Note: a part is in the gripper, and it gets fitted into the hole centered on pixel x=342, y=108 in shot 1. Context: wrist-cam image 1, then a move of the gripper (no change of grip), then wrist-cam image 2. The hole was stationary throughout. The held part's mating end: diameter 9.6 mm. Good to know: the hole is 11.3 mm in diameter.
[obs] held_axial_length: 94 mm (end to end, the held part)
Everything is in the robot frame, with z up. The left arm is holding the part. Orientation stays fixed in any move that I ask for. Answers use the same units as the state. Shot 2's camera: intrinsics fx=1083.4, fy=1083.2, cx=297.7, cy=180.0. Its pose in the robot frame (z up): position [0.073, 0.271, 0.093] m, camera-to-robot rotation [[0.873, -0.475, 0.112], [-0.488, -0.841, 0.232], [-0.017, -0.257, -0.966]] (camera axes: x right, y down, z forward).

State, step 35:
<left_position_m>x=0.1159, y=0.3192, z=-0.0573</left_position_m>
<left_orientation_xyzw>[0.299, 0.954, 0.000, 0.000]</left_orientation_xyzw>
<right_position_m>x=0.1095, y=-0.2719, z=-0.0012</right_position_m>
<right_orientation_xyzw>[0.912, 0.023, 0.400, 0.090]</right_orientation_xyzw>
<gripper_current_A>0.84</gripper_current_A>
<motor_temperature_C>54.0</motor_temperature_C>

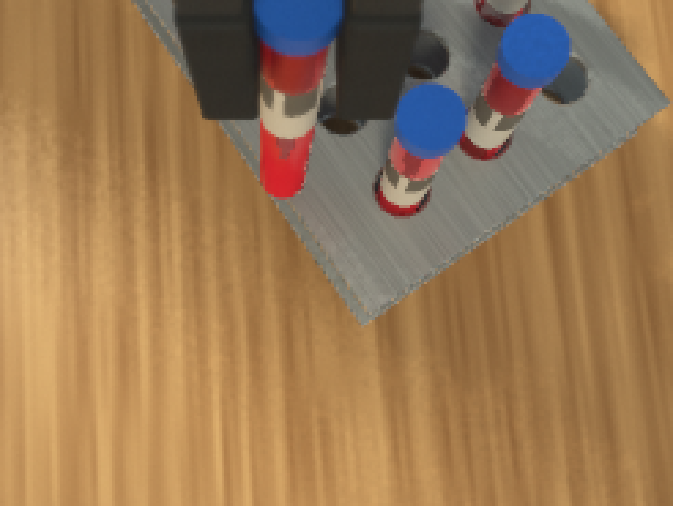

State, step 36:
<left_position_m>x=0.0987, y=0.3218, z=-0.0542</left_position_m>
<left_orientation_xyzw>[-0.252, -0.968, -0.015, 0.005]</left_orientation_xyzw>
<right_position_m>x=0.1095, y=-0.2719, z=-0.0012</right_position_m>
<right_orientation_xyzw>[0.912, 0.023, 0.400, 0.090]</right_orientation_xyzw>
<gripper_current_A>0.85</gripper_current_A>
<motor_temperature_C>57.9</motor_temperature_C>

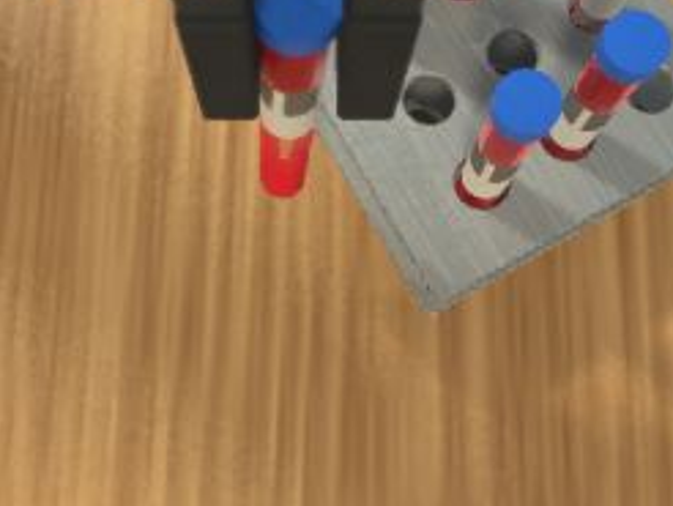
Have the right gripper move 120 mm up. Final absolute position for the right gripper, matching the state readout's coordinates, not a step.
x=0.1095, y=-0.2719, z=0.1188
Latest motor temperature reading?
57.9 C
